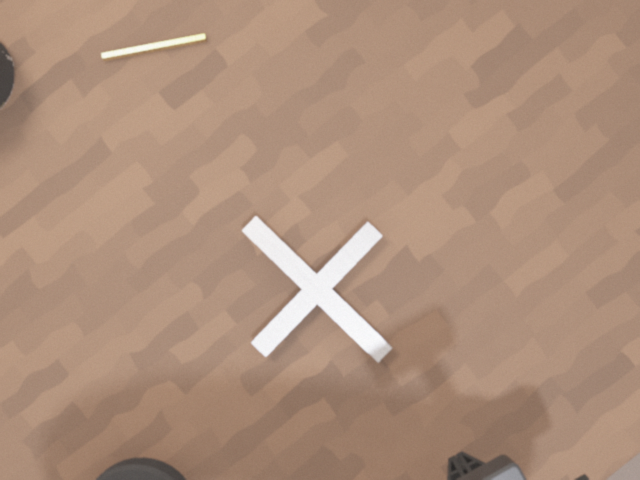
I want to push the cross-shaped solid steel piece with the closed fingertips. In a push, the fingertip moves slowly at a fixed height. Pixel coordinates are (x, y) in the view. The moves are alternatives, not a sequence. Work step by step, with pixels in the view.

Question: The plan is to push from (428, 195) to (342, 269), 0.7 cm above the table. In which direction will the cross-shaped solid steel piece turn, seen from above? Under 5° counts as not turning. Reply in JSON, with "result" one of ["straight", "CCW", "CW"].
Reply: Center of mass: (316, 288)
Looking along the push, its line passes 0.2 cm left of the center of mass.
That leaves almost no lever to turn it.
Answer: {"result": "straight"}

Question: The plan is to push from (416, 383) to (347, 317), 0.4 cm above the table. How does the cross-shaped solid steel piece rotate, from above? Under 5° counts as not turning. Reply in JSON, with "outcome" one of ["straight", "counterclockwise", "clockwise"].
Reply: Center of mass: (316, 288)
Looking along the push, its line passes 0.1 cm right of the center of mass.
That leaves almost no lever to turn it.
Answer: {"outcome": "straight"}
